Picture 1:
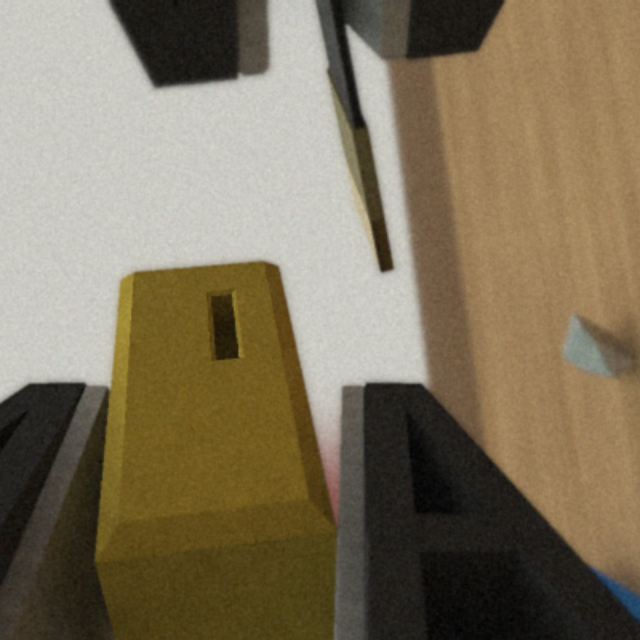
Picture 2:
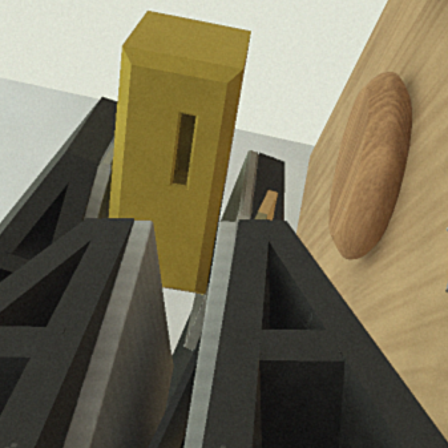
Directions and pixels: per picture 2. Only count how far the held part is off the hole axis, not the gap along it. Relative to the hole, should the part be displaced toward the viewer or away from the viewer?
Toward the viewer
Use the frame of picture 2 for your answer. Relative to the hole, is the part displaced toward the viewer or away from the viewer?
Away from the viewer
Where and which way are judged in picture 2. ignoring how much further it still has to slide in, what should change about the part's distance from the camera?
make it closer
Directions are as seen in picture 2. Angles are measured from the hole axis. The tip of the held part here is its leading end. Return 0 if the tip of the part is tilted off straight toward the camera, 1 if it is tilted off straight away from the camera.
0
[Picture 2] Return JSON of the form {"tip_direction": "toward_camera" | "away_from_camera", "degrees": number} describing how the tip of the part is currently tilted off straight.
{"tip_direction": "toward_camera", "degrees": 8}
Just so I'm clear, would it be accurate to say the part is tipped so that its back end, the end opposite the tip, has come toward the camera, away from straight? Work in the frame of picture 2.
No
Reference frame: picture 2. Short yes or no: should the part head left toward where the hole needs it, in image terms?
Yes
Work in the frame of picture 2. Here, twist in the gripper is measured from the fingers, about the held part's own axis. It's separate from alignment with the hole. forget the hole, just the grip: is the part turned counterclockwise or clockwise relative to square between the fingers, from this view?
clockwise
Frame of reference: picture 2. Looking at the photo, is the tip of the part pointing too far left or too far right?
It's pointing too far right.
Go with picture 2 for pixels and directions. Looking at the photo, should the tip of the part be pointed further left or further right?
It should be pointed further left.
